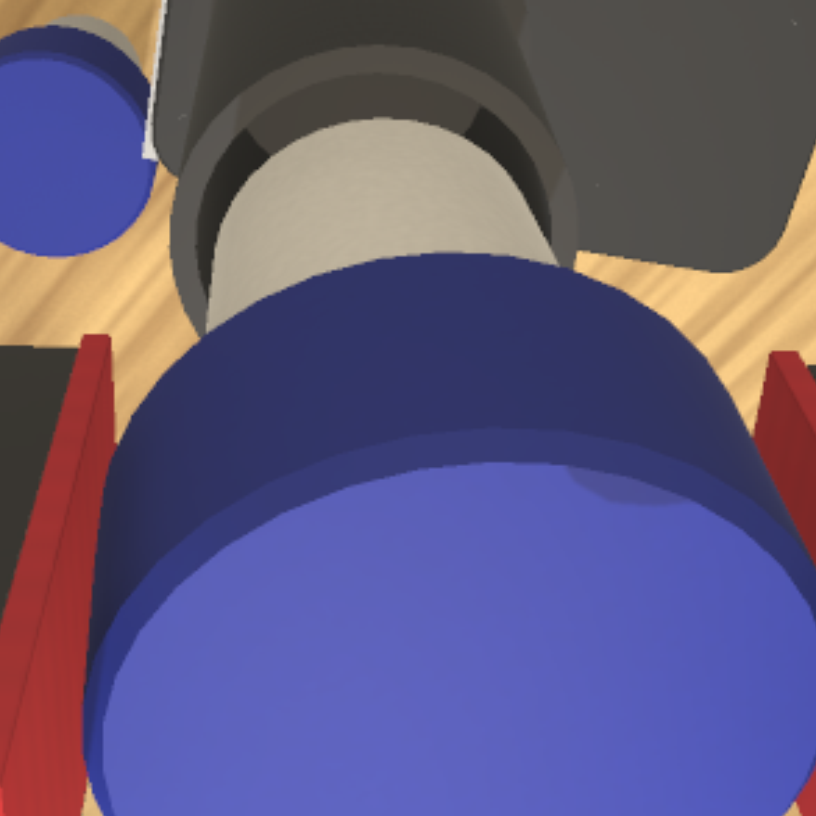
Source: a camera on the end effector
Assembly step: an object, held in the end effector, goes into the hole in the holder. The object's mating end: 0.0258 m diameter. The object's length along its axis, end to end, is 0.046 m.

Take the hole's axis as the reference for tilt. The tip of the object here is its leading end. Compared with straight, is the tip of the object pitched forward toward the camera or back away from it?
The tip is pitched forward toward the camera.
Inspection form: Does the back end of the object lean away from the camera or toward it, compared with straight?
The back end leans 5° away from the camera.
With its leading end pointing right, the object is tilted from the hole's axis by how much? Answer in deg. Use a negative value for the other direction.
-3
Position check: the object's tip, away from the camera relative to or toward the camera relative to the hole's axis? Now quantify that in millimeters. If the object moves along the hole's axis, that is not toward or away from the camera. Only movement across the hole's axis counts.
0.0 mm
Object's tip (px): [375, 269]
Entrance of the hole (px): [373, 248]
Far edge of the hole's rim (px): [385, 402]
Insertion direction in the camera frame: [0.01, -0.52, 0.85]
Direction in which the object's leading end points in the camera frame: [-0.05, -0.59, 0.80]
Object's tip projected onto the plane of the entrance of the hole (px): [373, 248]
